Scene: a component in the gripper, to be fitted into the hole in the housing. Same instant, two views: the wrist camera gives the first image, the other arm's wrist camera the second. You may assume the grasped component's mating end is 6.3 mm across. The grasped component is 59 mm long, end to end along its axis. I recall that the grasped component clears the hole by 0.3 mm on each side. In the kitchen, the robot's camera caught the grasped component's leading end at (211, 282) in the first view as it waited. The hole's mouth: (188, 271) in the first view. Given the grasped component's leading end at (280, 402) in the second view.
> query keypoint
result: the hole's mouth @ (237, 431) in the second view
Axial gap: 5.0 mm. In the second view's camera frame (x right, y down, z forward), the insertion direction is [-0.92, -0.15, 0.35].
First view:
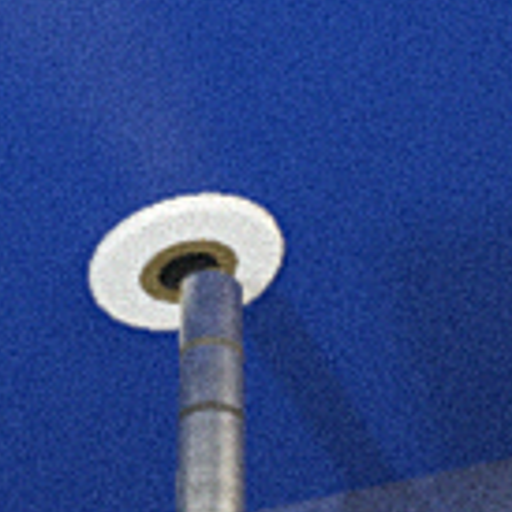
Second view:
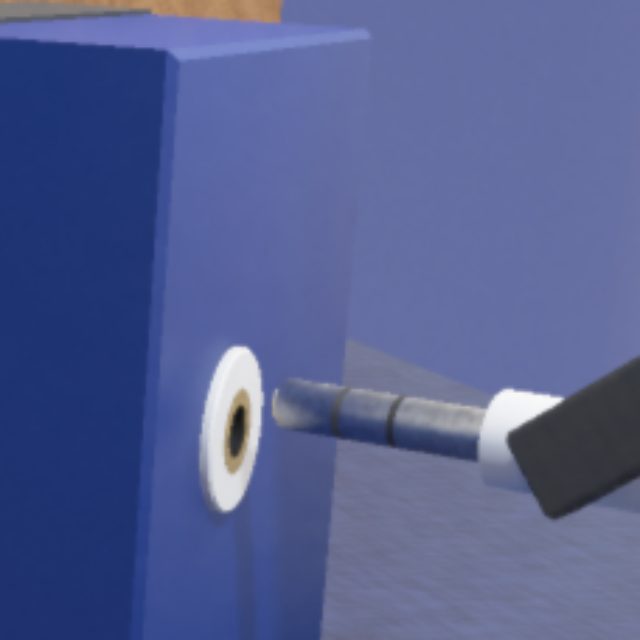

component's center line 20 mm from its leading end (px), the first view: (210, 450)
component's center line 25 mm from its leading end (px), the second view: (461, 432)
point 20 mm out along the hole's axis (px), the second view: (392, 451)
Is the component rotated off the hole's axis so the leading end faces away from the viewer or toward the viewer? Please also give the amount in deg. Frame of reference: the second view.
away, 13 degrees
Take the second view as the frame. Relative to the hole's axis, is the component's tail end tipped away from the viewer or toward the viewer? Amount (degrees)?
toward, 13 degrees
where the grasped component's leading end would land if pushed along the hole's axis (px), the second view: (242, 397)
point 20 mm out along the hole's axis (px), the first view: (233, 427)
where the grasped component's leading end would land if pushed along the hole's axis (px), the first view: (200, 245)
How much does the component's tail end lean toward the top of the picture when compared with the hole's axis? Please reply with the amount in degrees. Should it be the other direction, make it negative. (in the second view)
-2
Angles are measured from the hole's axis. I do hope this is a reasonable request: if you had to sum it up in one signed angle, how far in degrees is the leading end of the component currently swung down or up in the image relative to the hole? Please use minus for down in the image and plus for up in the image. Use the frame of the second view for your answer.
+2°
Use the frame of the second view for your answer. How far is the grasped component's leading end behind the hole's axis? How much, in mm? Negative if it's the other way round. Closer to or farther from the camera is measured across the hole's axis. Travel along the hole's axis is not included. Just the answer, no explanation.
0.4
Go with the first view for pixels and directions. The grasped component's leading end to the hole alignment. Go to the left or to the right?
left
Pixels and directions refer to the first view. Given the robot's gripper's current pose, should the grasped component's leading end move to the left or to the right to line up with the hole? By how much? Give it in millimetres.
left, 2.0 mm
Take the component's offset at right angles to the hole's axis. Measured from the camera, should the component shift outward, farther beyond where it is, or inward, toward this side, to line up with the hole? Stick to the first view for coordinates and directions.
Outward
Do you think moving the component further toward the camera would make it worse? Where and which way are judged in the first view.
Yes
